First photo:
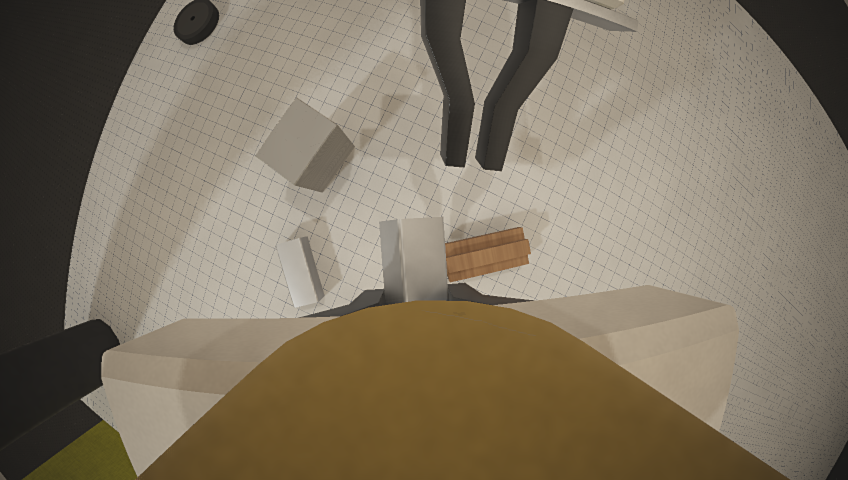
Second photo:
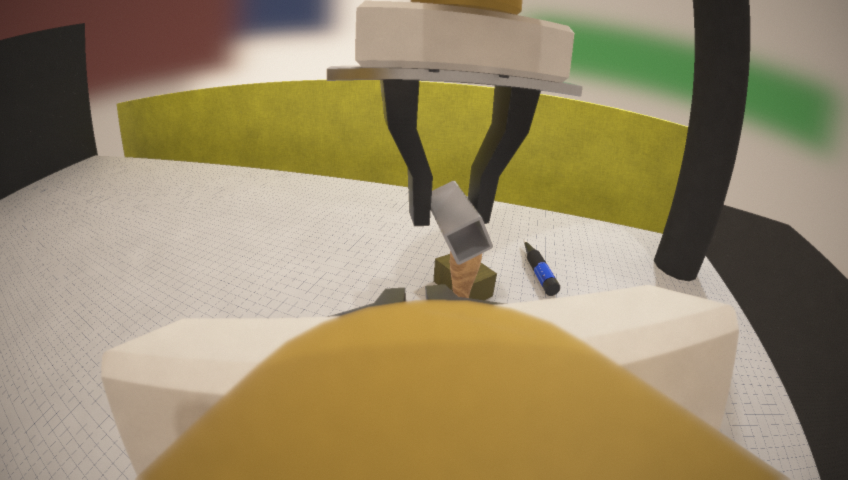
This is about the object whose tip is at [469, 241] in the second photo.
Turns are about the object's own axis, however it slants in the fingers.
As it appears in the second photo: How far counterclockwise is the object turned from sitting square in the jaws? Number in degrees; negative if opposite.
28

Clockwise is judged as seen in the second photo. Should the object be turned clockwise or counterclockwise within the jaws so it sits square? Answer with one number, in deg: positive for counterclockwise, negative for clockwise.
-28

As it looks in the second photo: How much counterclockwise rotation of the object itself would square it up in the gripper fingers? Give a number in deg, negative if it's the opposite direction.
-28

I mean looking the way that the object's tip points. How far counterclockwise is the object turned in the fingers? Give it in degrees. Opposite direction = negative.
-28
